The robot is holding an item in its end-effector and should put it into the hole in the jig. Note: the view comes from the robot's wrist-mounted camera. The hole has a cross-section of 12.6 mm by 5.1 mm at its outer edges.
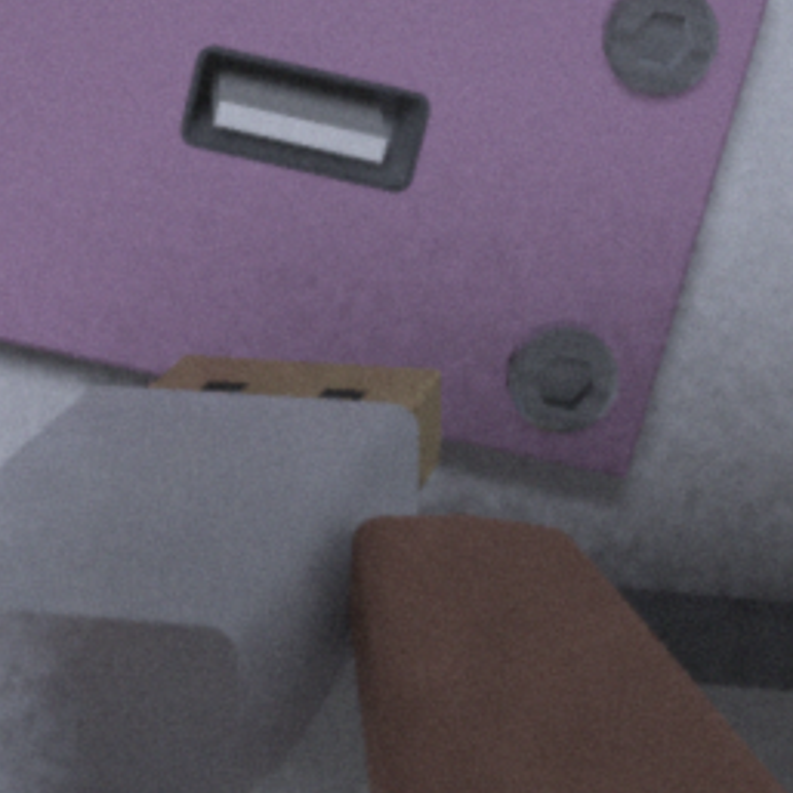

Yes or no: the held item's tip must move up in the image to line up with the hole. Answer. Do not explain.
yes
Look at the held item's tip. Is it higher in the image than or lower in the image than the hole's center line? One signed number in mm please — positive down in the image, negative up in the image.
4.3
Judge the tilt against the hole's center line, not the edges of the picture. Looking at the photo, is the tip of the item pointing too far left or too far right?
It's pointing too far right.
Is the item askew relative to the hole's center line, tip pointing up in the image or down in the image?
down
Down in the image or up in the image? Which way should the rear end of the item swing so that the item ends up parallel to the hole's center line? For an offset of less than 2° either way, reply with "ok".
down
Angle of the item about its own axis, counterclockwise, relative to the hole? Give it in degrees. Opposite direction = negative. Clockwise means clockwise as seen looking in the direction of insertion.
14
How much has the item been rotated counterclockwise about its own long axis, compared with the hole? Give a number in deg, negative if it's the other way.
14
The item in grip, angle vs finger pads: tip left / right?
right
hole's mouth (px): (305, 119)
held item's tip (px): (310, 409)
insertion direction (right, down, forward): [-0.02, -0.37, 0.93]
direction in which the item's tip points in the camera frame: [0.24, -0.30, 0.92]
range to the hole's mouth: 18.3 cm
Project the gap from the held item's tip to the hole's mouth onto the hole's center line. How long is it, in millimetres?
Unclear when looking along the axis: roughly 26 to 45 mm. A side view would help.
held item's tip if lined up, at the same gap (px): (338, 317)
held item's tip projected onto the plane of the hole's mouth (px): (283, 195)
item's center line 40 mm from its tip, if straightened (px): (358, 780)
